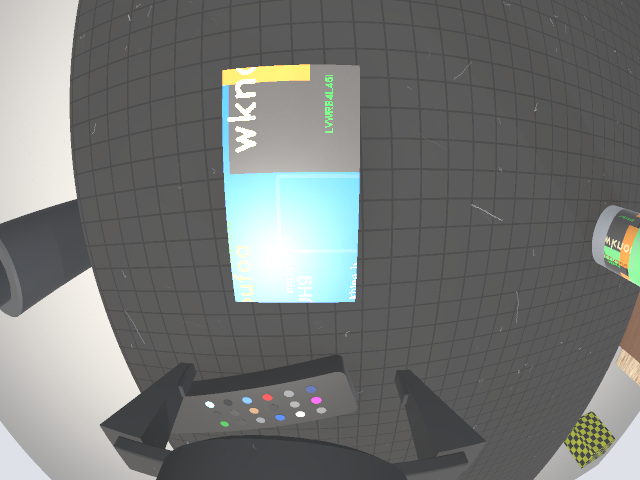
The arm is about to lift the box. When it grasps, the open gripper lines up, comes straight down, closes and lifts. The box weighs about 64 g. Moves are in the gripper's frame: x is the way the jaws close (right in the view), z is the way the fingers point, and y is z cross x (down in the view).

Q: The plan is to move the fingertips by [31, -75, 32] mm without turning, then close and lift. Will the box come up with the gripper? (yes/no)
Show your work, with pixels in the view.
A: Open fingertips: [259, 201] and [455, 207]
Their height above the table: 27 mm
Way in: a finger hits the box at [243, 222].
Answer: no

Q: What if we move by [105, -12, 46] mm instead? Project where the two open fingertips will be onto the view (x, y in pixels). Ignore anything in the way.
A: [392, 307] and [519, 300]

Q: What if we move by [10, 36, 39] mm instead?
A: [239, 372] and [387, 374]

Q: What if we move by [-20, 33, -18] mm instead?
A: [165, 428] and [351, 445]
